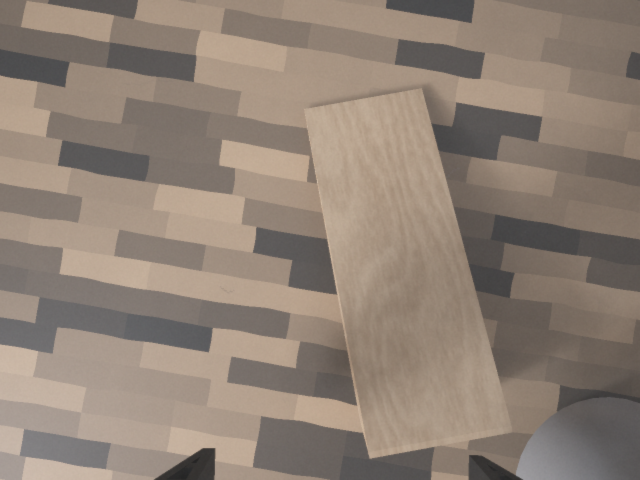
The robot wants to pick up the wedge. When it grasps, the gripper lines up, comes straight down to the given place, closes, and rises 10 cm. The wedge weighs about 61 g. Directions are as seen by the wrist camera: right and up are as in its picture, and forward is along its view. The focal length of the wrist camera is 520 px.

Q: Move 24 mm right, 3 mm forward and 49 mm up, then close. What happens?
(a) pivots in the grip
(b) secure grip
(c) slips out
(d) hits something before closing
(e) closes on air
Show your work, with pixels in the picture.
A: Open fingertips: (296, 305) and (544, 312)
Their height above the table: 33 mm
Way in: clear.
Between the pads: nothing. They close 5 mm short of it.
Answer: e
